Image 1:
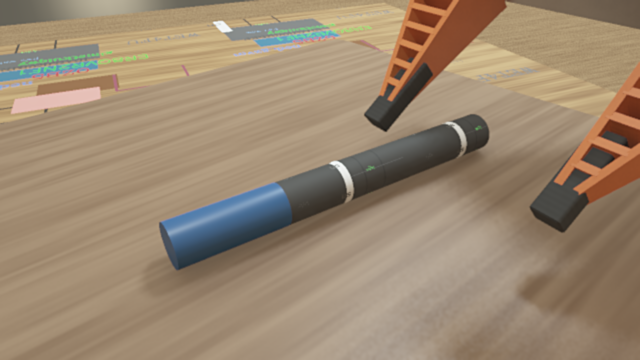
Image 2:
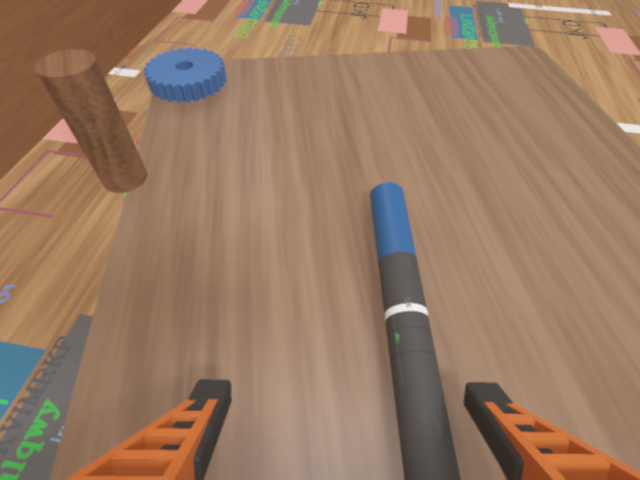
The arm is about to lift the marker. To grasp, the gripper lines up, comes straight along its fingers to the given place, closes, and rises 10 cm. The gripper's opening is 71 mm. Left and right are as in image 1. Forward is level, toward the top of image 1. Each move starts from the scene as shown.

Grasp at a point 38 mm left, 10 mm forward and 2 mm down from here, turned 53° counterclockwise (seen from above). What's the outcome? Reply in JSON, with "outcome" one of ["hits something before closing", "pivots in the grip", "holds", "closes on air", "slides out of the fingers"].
{"outcome": "slides out of the fingers"}

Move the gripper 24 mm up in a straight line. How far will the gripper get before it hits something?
All the way

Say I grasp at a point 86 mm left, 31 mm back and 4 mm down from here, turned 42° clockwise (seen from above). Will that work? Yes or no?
No

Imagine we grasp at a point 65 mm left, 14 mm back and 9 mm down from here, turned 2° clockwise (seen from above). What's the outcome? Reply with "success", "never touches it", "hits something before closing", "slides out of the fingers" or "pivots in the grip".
success

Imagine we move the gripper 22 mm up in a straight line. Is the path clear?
Yes.

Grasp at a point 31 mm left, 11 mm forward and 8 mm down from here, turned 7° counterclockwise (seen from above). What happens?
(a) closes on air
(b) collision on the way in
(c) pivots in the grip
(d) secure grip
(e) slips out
d
